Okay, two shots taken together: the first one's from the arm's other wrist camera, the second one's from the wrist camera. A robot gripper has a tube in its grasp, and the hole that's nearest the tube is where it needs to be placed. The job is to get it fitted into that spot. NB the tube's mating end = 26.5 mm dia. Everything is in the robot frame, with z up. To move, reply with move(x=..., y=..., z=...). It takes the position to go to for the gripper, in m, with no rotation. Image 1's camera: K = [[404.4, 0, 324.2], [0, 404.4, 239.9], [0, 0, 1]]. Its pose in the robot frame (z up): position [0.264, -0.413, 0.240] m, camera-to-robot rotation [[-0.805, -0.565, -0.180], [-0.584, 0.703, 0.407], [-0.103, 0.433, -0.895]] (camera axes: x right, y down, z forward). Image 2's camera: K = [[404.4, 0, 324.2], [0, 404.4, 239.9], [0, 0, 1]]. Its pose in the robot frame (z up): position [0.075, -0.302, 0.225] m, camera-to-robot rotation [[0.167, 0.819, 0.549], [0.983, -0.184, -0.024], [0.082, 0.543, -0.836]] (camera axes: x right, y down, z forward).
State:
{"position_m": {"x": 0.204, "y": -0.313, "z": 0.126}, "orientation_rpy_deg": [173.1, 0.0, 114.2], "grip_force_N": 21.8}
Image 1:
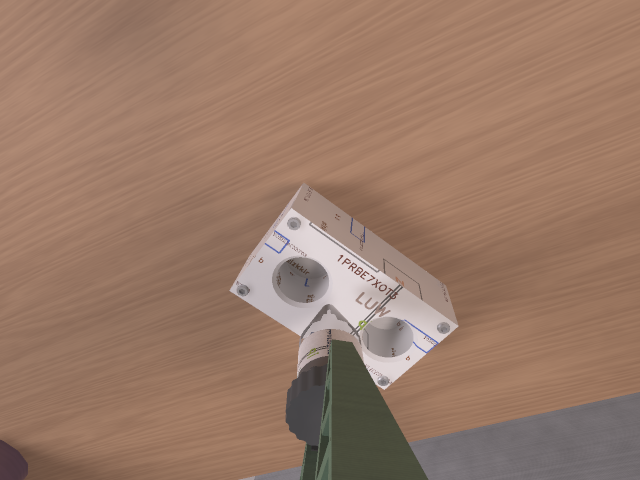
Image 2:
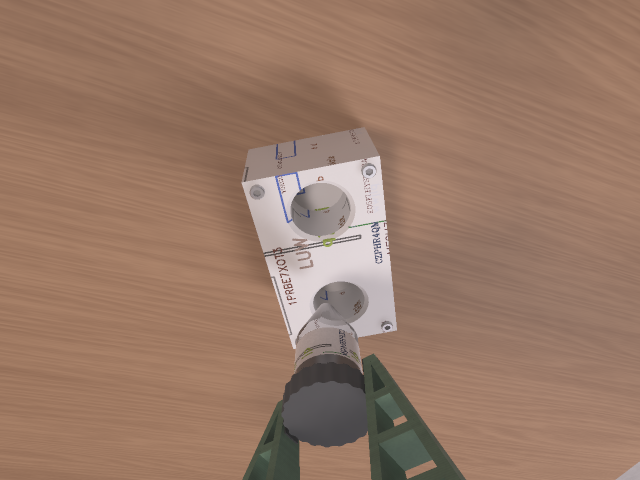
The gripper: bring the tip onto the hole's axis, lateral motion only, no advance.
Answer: move(x=0.219, y=-0.307, z=0.126)
